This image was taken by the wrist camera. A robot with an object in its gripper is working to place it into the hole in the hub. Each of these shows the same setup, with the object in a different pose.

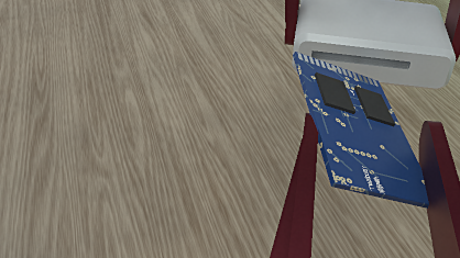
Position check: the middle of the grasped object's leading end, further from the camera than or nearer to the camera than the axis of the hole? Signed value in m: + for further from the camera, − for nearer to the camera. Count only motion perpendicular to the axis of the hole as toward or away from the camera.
-0.0023

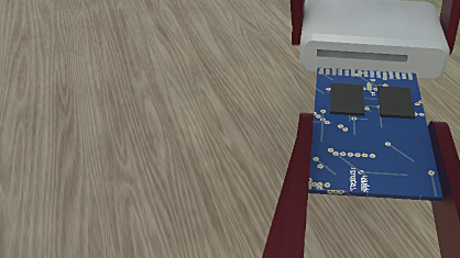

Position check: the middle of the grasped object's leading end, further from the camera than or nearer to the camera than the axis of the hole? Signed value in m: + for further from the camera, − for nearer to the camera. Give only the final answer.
-0.0067

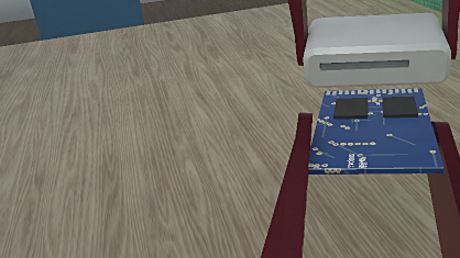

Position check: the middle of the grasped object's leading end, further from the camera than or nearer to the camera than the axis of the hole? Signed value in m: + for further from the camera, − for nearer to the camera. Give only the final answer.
-0.0011

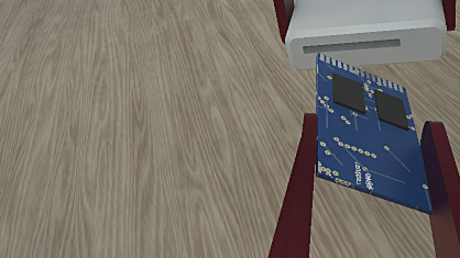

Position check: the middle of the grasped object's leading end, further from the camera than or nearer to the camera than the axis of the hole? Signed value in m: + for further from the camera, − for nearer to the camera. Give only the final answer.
+0.0018

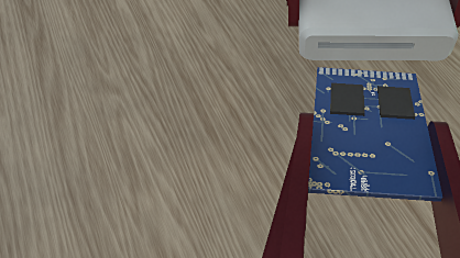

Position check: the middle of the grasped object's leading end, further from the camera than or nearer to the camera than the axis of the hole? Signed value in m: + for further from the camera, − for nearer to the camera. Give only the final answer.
-0.0031
